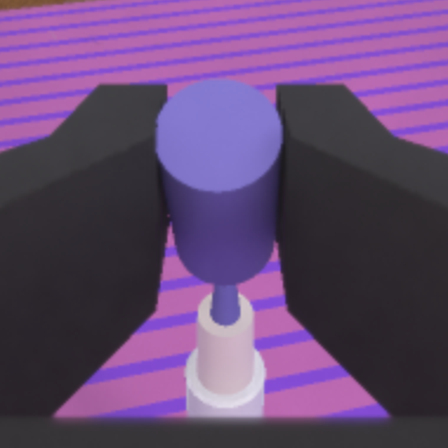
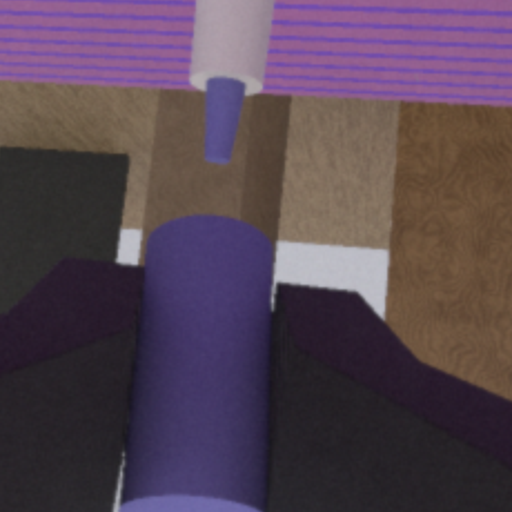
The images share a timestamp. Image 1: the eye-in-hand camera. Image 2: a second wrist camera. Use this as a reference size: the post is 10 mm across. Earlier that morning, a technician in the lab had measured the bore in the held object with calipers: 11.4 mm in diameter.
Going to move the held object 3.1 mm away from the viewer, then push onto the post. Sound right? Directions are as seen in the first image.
No. Tilt the held object's back end 21° away from the viewer, pivoting on its leading end. Then make that move, and slide it straight on.
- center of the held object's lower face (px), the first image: [225, 236]
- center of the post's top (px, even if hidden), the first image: [225, 272]
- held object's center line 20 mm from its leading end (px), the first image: [220, 174]
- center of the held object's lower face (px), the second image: [209, 247]
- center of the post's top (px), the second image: [217, 160]
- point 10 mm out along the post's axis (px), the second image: [208, 241]
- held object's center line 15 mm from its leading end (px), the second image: [202, 369]
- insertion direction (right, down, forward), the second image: [0.11, -0.97, 0.21]
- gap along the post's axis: 11.2 mm
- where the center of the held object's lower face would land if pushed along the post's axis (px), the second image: [220, 153]
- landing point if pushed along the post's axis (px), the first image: [224, 288]
